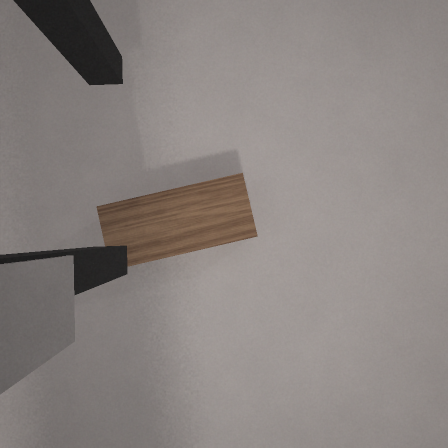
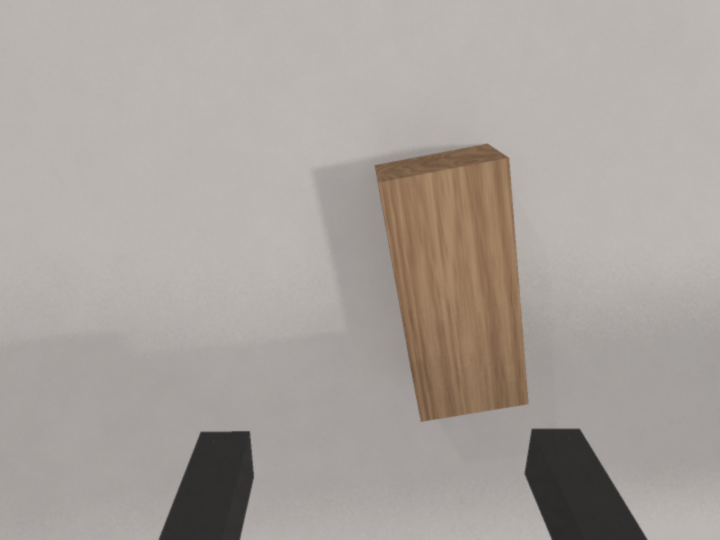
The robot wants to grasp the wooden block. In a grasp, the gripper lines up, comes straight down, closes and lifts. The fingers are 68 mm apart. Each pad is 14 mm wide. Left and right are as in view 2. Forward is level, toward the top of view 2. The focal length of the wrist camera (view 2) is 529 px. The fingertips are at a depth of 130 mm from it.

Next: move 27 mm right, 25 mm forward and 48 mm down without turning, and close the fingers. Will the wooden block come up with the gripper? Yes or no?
Yes

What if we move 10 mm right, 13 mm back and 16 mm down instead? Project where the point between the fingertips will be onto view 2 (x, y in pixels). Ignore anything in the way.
(420, 450)

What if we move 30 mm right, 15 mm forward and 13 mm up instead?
(536, 438)

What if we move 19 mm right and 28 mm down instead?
(447, 385)

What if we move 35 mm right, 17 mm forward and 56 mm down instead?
(483, 293)

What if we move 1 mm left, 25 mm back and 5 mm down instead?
(383, 514)

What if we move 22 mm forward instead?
(392, 375)

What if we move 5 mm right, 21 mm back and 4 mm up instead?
(408, 526)
